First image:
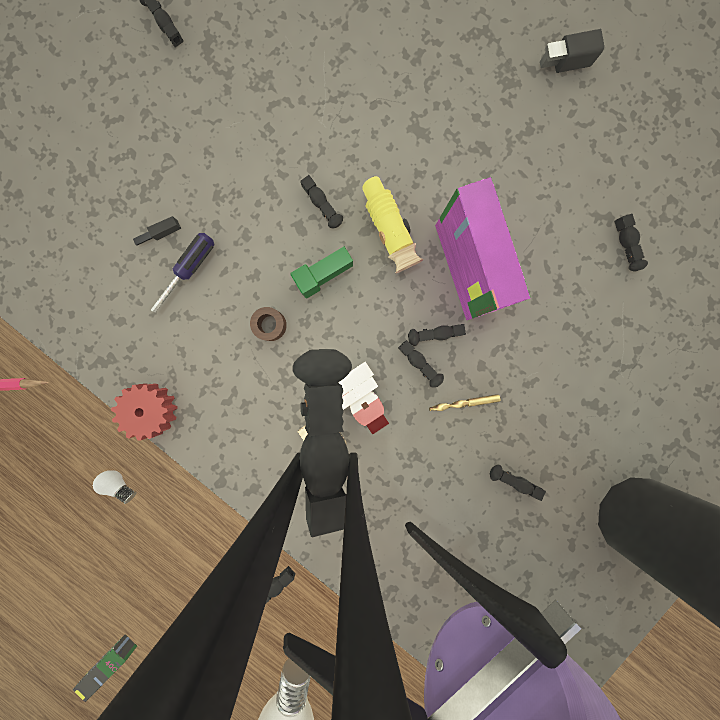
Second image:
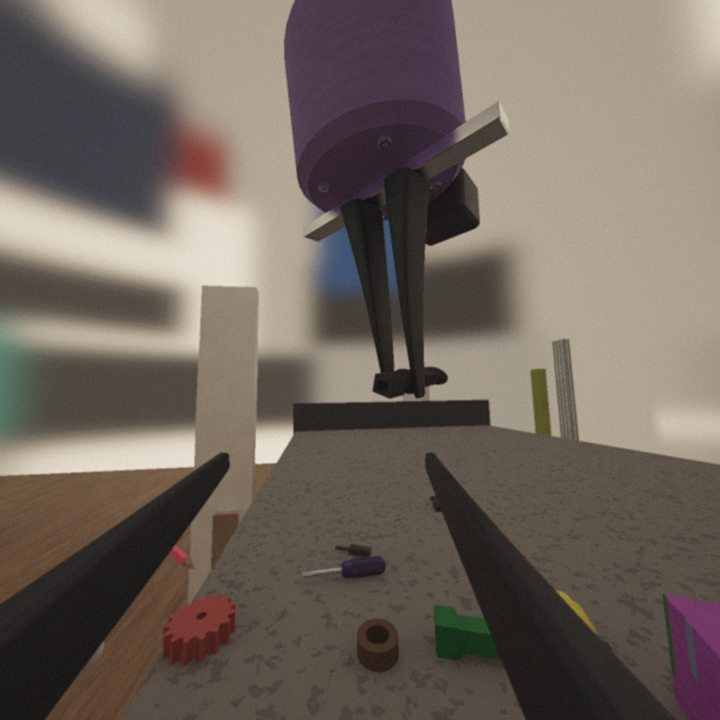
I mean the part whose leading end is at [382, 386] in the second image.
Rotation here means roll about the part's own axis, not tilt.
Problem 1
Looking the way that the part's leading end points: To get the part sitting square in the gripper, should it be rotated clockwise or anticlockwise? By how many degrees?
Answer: clockwise, 20°
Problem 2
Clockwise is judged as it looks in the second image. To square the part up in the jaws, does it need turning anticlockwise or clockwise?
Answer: anticlockwise
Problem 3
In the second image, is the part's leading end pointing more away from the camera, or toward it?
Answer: toward
